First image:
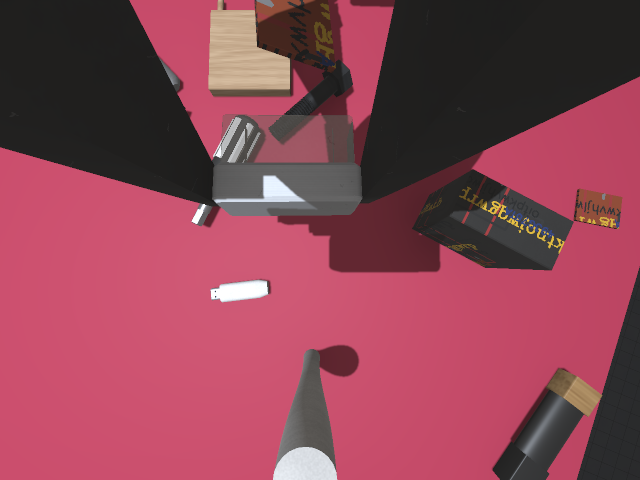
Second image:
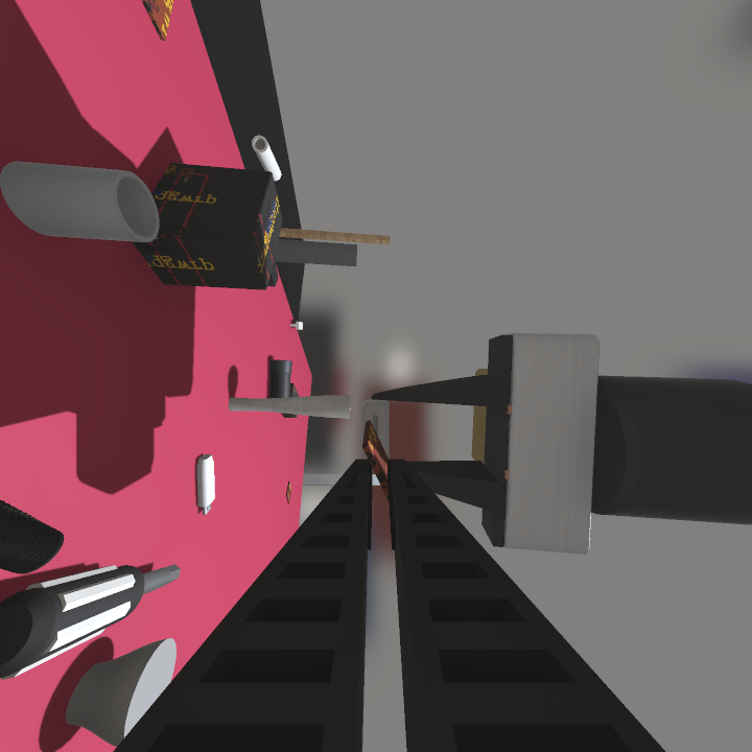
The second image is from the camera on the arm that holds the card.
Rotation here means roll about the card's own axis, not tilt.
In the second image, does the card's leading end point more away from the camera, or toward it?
away
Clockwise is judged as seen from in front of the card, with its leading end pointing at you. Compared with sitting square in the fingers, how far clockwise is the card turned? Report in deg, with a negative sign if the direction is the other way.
+25
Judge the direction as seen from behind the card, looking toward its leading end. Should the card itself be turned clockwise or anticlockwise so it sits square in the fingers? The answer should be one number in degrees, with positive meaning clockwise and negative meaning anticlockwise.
+25
